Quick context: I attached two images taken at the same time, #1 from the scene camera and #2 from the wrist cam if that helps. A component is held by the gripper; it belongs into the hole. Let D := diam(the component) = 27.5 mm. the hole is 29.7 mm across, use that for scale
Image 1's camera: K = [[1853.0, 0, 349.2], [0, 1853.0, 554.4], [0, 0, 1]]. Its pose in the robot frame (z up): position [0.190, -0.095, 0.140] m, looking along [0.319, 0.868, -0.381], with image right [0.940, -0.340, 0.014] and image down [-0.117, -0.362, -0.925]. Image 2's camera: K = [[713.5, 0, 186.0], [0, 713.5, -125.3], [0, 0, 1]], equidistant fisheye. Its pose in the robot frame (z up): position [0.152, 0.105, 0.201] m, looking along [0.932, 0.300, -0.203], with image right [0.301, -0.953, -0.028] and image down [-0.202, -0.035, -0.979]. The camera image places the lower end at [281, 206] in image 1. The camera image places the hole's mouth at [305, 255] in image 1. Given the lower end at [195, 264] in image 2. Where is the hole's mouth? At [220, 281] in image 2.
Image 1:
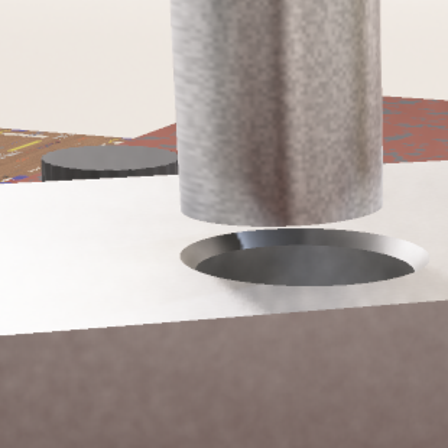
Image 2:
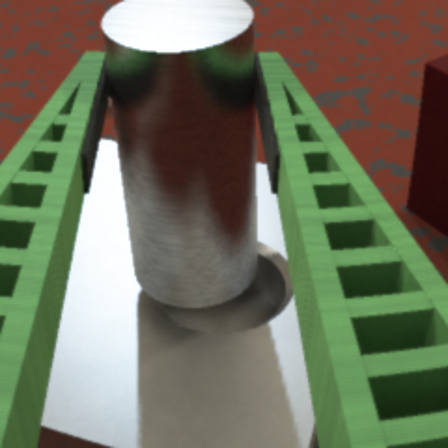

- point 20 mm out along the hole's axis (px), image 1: [305, 104]
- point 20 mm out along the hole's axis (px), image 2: [220, 215]
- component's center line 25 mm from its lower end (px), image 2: [189, 177]
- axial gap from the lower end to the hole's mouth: 5.7 mm
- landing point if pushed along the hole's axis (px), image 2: [196, 281]
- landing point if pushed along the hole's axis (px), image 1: [281, 247]

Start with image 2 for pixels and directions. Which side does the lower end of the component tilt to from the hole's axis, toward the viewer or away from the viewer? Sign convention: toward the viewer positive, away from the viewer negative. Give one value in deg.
-1

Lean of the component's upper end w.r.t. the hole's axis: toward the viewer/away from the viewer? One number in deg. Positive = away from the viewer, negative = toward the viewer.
-1

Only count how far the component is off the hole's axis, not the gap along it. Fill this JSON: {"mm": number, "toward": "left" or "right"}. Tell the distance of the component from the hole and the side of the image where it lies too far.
{"mm": 5.5, "toward": "left"}

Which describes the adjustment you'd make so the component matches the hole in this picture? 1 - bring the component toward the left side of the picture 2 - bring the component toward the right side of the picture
2

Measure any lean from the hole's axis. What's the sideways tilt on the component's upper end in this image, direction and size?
Left, 2°
